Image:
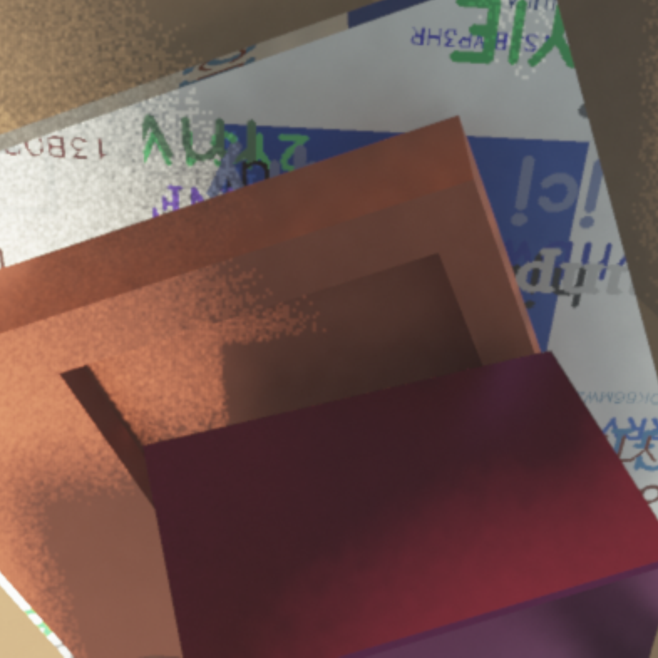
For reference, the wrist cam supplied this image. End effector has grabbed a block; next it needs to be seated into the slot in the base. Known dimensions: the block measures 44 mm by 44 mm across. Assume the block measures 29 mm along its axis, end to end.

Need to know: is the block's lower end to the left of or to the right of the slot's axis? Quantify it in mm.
Right, 4.6 mm
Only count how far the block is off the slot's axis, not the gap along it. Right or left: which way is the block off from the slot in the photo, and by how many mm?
Right, 4.6 mm
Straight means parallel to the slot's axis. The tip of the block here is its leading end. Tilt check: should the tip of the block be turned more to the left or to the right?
right
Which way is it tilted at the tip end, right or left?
left
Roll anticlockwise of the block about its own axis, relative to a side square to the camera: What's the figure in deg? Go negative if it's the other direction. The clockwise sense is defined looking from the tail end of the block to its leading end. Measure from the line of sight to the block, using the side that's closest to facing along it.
-11
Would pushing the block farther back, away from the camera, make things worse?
Yes
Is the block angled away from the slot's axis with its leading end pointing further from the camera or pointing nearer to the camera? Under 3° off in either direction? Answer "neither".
Nearer
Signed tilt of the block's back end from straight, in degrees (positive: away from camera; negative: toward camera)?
+5°
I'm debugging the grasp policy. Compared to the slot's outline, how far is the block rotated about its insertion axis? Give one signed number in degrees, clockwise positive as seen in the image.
19°
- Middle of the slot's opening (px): [319, 452]
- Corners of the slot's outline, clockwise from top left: [58, 373], [438, 252], [543, 520], [225, 609]
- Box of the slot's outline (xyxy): [58, 252, 543, 609]
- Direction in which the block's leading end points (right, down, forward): [-0.32, -0.61, 0.73]
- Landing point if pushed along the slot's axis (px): [357, 475]
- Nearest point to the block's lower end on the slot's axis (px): [318, 499]
